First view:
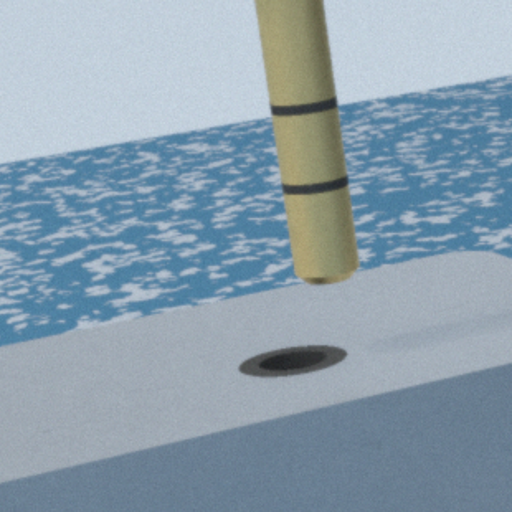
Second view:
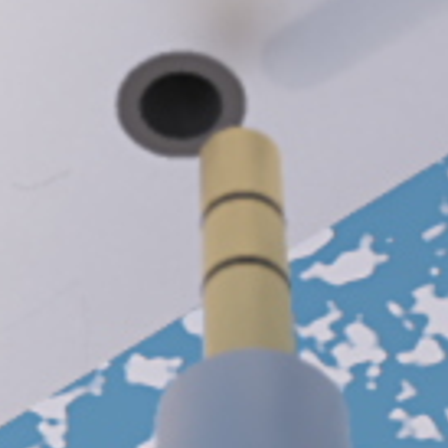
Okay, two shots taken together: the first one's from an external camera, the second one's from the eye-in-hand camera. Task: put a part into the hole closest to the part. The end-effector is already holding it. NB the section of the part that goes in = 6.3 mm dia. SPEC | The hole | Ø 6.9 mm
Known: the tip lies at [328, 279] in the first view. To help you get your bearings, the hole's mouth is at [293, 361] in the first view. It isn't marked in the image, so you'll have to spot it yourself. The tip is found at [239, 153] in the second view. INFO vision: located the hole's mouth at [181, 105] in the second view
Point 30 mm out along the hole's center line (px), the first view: [247, 54]
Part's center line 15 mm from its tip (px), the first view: [306, 125]
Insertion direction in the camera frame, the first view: [0.11, 0.94, 0.33]
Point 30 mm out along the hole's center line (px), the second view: [182, 353]
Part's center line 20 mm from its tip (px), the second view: [247, 322]
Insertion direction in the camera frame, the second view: [0.00, -0.52, 0.85]
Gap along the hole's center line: 7.8 mm
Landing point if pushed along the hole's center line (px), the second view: [237, 96]
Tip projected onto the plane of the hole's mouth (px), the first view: [339, 356]
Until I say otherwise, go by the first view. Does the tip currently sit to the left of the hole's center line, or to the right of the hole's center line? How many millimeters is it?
4.6 mm right
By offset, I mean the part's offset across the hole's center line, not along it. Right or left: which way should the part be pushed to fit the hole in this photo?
It should be pushed to the left.
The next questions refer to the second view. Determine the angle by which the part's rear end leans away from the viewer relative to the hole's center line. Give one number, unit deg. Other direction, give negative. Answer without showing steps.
0
